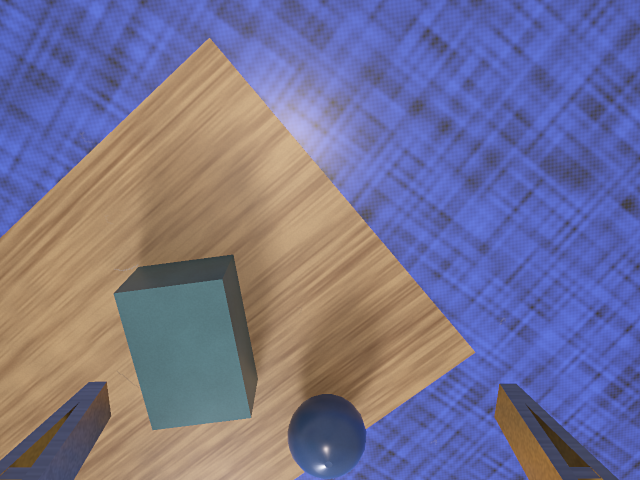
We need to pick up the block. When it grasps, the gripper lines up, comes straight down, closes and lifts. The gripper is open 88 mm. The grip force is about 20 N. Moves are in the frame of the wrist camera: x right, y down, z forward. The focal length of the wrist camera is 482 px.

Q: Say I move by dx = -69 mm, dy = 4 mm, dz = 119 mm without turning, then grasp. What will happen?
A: It's held firmly, and lifts cleanly.

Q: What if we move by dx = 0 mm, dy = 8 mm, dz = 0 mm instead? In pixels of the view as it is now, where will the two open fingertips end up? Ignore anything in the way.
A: (109, 433) and (496, 434)

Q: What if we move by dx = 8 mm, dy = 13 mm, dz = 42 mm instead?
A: (194, 396) and (474, 396)
